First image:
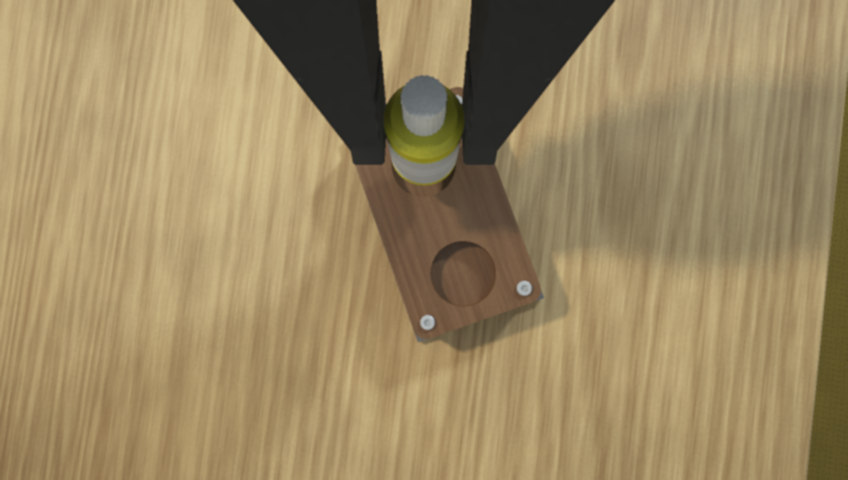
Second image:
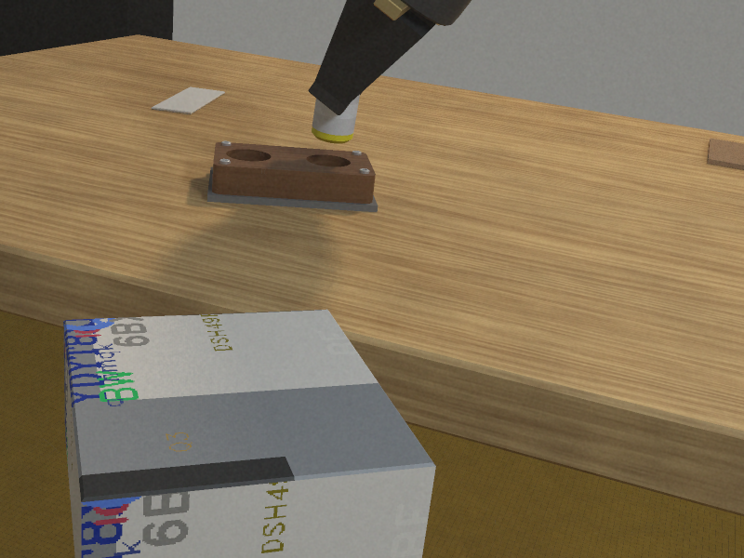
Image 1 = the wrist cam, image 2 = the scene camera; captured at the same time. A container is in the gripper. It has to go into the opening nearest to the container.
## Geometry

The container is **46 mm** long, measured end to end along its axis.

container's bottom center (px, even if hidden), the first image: (424, 155)
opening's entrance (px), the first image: (423, 164)
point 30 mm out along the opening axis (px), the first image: (416, 144)
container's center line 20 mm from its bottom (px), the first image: (424, 134)
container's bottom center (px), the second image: (331, 137)
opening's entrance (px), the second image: (328, 160)
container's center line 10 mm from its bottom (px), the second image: (334, 118)
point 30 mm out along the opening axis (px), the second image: (333, 102)
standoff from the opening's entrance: 12 mm
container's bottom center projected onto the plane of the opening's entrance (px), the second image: (329, 161)
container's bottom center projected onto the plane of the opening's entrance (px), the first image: (426, 162)
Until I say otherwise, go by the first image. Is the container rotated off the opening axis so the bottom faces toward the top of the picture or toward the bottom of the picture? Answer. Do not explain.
down
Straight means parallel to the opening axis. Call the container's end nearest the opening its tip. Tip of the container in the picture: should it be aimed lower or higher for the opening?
higher
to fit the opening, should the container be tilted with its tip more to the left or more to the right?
right
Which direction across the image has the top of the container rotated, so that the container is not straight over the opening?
Right
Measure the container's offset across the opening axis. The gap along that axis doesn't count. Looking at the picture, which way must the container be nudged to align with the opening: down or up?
Down
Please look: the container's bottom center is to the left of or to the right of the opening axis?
right
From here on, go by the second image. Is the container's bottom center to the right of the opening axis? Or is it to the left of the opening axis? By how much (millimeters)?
0 mm
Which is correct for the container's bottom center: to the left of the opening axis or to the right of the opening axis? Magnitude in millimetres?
0 mm
